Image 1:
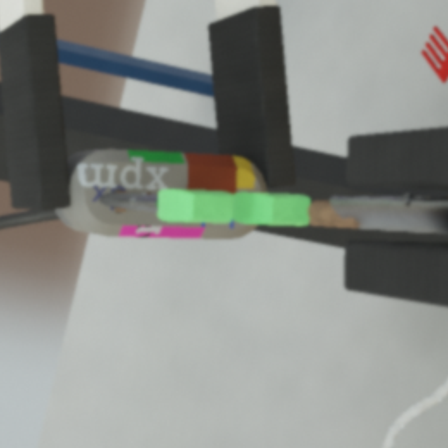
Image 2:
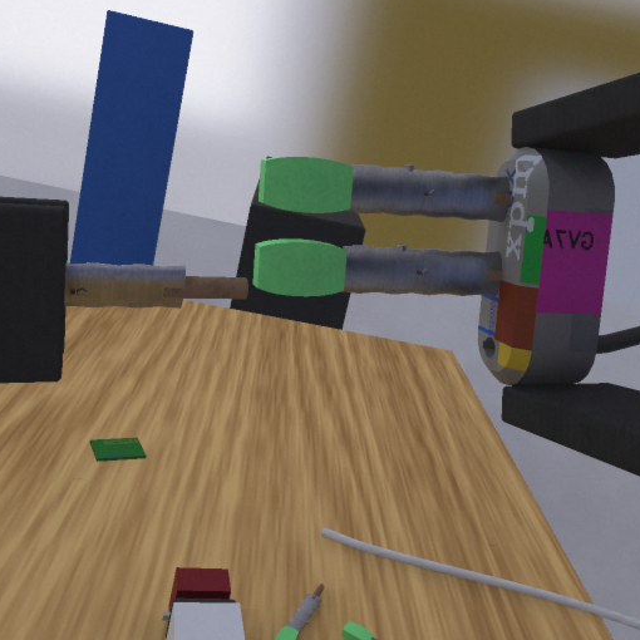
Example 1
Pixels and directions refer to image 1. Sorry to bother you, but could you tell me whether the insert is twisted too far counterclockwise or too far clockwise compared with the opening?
Clockwise

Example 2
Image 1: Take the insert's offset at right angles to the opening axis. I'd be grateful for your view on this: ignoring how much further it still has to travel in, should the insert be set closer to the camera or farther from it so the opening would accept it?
farther
